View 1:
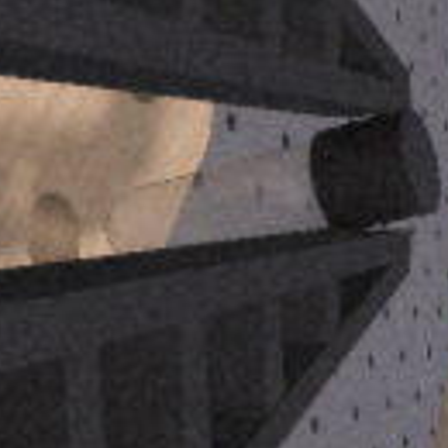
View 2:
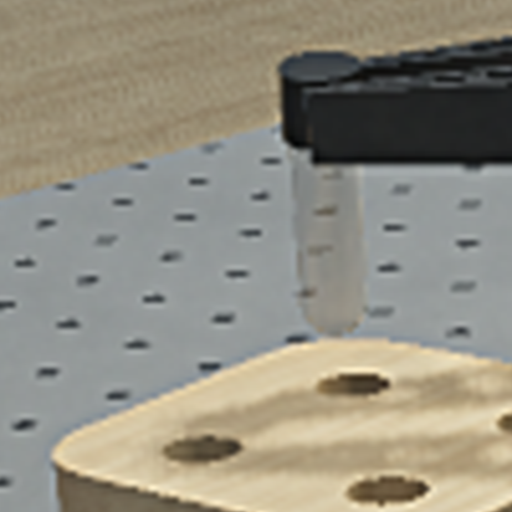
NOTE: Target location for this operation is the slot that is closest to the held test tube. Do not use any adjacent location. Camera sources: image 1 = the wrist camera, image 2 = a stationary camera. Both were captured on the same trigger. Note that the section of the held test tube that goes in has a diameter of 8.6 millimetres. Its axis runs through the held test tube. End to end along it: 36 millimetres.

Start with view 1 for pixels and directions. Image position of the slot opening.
[54, 237]
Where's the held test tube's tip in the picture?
[113, 234]
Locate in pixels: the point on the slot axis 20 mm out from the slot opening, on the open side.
[204, 231]
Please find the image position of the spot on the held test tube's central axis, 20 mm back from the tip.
[270, 196]
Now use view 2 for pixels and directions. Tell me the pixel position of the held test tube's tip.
[335, 331]
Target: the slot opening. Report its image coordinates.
[352, 385]
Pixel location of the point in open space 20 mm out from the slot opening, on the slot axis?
[341, 233]
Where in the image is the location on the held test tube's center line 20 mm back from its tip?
[326, 187]
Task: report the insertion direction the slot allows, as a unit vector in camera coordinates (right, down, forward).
[0.09, 0.98, 0.18]
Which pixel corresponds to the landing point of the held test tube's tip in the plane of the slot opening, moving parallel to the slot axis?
[339, 386]
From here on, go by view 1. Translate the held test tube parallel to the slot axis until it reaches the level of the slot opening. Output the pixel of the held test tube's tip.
[63, 236]
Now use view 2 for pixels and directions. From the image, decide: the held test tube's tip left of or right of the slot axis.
Left
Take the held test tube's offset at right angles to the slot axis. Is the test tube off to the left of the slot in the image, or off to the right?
It's off to the left.
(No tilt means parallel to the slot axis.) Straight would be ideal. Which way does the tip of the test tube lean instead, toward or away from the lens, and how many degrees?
Away from the lens, 9°
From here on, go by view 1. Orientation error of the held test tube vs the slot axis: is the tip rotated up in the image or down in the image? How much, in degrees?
Down, 9°
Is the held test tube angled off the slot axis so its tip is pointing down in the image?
Yes
